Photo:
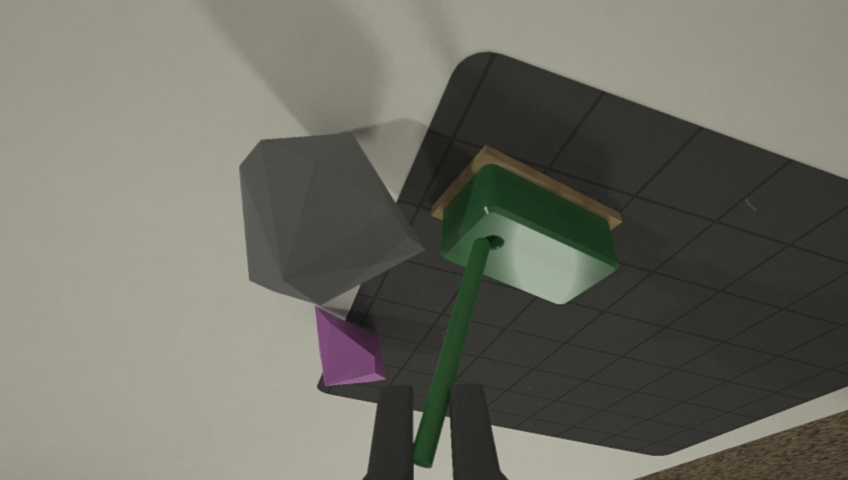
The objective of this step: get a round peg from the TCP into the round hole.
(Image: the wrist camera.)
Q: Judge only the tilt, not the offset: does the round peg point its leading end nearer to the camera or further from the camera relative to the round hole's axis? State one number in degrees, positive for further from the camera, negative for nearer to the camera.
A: 3
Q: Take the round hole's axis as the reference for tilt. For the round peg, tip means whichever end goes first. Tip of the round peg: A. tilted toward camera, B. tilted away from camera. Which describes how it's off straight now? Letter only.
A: B
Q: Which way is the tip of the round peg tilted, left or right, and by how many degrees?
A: Right, 12 degrees
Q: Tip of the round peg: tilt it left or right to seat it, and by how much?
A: Left by 12°
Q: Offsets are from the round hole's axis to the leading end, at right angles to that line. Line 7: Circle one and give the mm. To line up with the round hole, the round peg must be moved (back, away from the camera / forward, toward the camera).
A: Back, away from the camera, 6.9 mm
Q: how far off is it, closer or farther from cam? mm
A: closer, 6.9 mm
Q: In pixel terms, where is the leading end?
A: (483, 239)
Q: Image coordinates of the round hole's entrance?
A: (492, 242)
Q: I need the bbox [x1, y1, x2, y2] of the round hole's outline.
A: [482, 236, 502, 248]
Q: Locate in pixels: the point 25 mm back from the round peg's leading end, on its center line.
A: (464, 305)
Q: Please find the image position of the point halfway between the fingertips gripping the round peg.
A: (431, 393)
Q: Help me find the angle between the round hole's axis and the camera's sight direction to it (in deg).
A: 51
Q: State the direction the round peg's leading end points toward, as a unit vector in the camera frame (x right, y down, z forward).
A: [0.28, -0.73, 0.63]
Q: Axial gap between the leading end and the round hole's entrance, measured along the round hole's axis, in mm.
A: 4.5 mm
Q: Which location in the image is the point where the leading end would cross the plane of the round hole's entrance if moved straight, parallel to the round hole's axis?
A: (483, 229)
